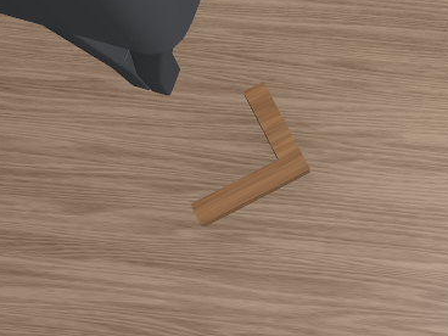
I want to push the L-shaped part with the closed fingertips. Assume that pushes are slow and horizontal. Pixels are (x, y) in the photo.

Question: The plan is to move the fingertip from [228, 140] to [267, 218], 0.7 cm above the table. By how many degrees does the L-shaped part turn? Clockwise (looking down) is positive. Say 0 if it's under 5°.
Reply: -26

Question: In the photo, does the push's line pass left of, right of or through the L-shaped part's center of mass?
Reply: Left of it

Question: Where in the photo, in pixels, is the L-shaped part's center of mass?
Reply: [260, 161]

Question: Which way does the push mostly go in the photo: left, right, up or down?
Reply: down
